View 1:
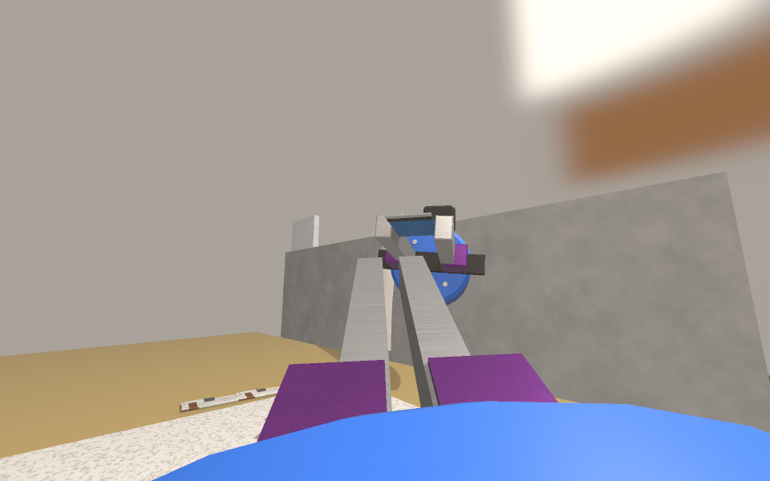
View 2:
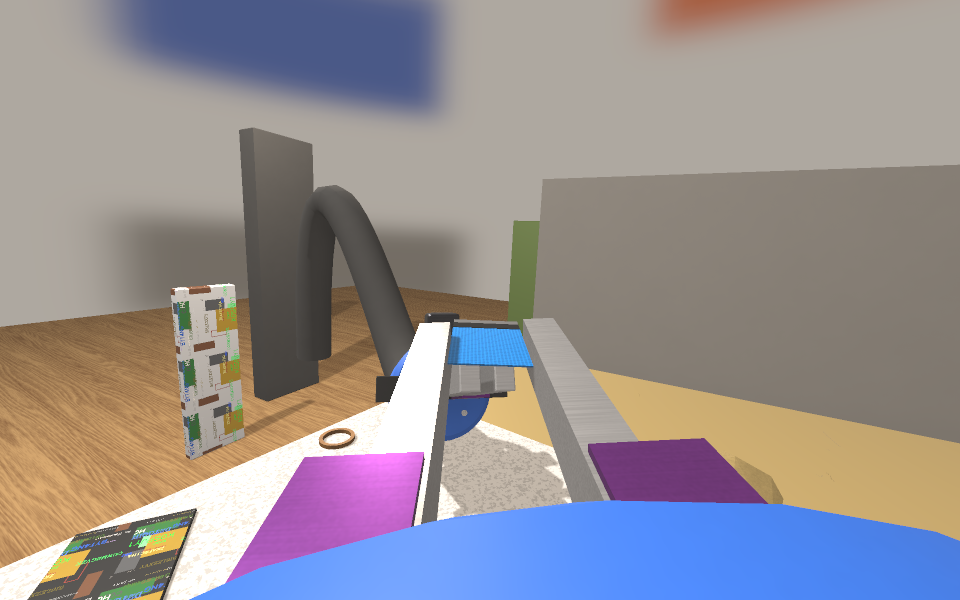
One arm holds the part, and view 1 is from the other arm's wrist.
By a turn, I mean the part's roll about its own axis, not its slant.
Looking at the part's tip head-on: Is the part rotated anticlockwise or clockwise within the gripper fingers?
anticlockwise

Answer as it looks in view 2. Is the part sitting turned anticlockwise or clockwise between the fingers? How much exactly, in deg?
5 degrees clockwise

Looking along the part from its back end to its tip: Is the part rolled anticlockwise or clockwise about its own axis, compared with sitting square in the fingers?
clockwise

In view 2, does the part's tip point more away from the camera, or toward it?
away
